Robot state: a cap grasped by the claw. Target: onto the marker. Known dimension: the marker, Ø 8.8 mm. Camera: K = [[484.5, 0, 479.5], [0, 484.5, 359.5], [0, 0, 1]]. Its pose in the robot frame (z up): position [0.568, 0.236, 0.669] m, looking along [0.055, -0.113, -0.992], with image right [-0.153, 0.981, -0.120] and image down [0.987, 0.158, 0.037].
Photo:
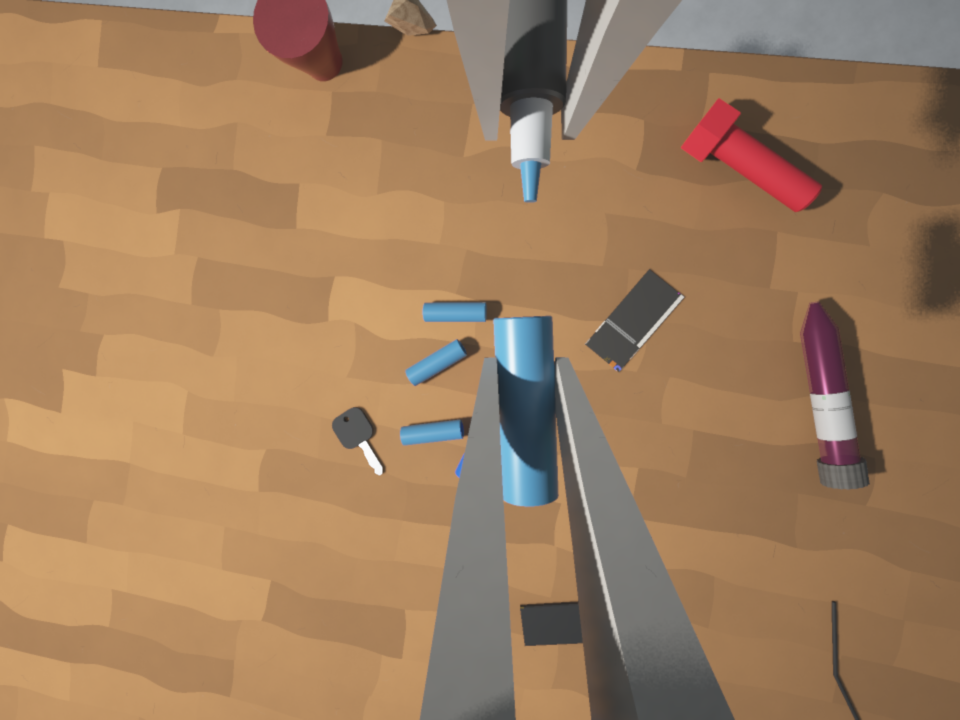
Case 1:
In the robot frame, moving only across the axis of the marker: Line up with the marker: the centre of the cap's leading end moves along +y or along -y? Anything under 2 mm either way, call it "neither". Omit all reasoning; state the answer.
neither
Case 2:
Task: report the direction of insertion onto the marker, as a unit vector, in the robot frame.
[-0.99, -0.15, 0.06]
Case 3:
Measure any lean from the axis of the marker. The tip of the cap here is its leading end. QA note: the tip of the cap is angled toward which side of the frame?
Left
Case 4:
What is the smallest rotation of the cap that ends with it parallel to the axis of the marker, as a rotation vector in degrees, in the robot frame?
[0, 0, -3]
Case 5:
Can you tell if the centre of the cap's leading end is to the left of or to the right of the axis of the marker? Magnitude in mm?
left, 1 mm
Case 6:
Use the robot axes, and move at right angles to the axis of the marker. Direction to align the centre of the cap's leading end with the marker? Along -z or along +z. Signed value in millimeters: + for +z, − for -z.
-1
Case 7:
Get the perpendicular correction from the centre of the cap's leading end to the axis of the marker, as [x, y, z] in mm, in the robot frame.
[-0.3, 1.4, -1.0]
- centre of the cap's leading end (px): (522, 316)
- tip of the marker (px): (530, 201)
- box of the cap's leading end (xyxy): [493, 315, 552, 318]
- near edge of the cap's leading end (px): (522, 317)
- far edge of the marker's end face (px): (530, 202)
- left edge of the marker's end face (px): (524, 201)
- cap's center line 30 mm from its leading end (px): (528, 454)
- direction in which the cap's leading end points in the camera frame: [-0.05, -0.99, -0.09]
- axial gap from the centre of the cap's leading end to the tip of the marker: 24 mm
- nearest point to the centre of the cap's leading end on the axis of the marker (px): (529, 316)
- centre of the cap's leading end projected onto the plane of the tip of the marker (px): (523, 200)
